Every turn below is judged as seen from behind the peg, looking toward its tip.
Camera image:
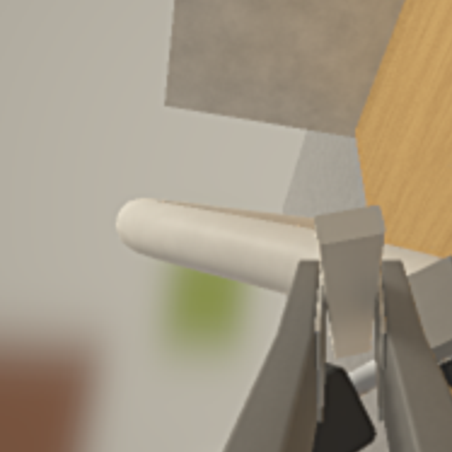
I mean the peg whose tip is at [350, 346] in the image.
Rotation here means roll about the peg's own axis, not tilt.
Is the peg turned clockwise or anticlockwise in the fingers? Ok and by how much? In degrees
Anticlockwise, 11 deg
